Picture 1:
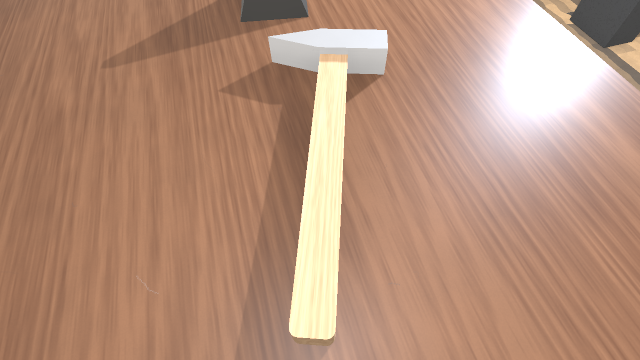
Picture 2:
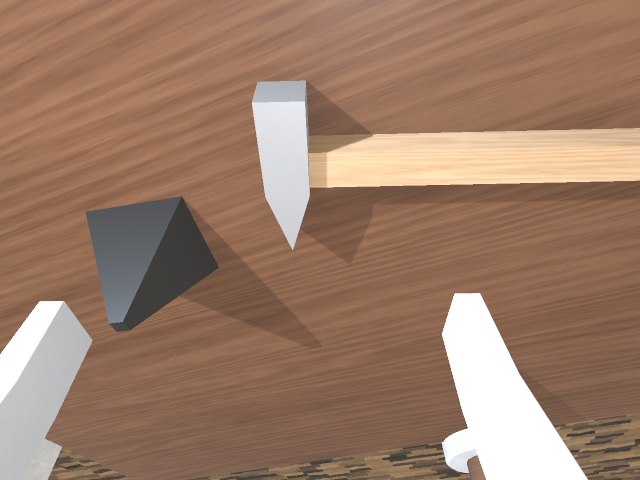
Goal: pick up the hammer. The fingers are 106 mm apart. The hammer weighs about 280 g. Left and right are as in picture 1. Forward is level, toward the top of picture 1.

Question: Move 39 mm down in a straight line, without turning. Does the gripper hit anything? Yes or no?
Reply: No
